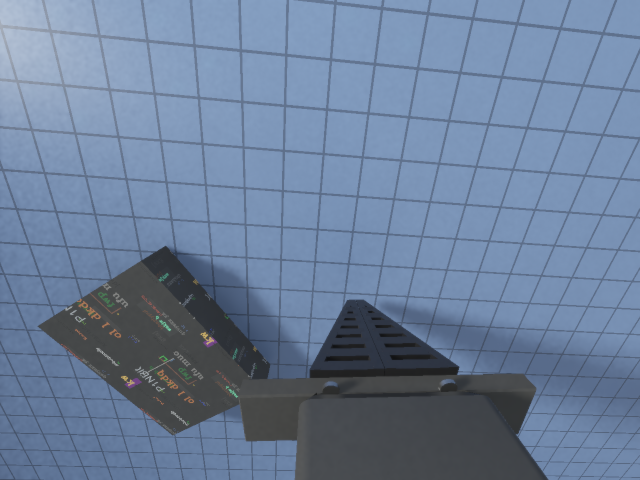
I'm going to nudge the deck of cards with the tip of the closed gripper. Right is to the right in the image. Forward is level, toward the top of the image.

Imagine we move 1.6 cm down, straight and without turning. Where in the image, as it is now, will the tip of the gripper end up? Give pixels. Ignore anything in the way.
(350, 287)

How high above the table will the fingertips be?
-0.6 cm

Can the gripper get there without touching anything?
No.

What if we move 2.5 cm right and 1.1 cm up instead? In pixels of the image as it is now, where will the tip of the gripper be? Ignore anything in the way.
(409, 315)

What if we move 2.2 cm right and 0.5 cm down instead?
(392, 297)
